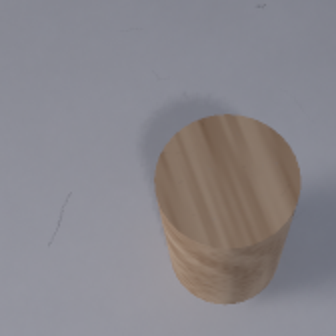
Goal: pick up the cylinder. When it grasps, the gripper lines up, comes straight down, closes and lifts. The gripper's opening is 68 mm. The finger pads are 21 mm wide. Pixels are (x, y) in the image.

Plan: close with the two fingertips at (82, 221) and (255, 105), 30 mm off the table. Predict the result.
It slips out as the fingers close.
